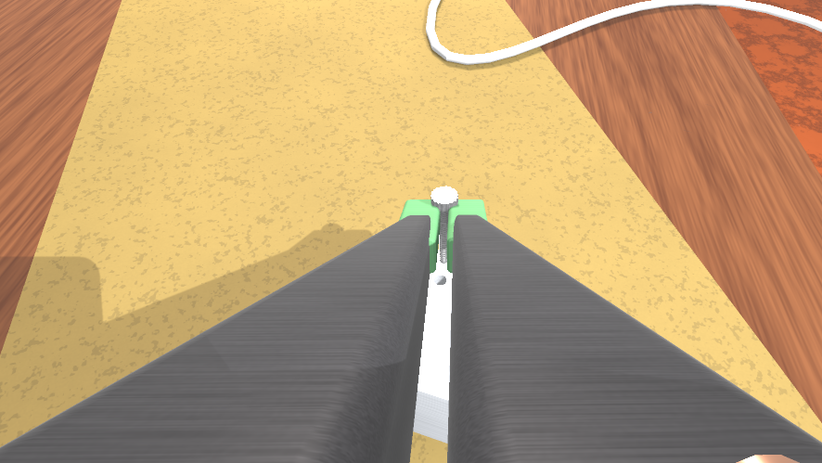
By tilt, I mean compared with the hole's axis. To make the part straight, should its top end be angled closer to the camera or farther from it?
It should be angled closer to the camera.

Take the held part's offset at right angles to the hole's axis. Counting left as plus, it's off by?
-1.2 mm

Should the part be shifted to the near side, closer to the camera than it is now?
Yes
